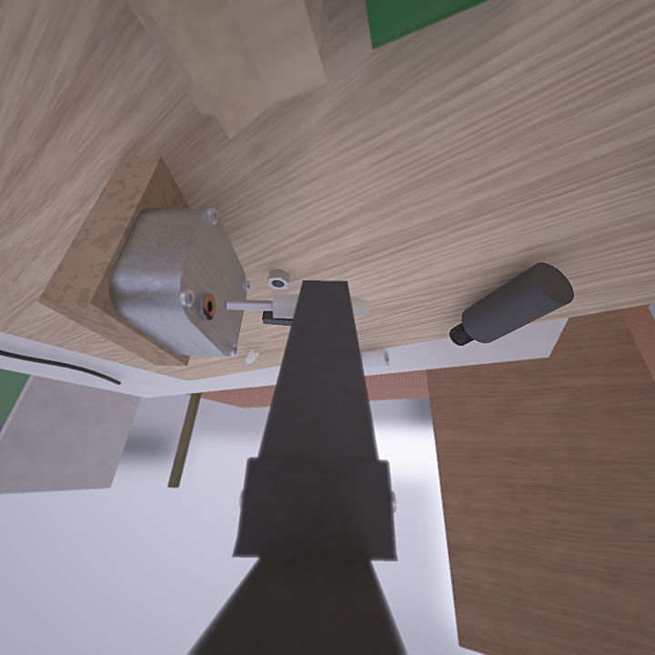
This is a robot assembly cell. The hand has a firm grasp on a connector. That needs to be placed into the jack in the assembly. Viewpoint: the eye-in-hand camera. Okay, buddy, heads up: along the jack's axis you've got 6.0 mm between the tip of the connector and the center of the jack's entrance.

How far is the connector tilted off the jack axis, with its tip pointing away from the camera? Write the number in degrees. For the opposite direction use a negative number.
-7.6

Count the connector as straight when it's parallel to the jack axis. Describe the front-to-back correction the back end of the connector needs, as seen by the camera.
Leaning toward the camera

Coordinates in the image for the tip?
[226, 304]

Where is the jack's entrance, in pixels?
[209, 306]

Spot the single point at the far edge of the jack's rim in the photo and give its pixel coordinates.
[212, 306]

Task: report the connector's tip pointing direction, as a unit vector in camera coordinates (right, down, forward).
[-0.99, -0.02, -0.10]

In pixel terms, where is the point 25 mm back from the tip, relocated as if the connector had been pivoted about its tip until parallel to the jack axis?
[291, 306]

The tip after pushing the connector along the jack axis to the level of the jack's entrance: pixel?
[210, 304]
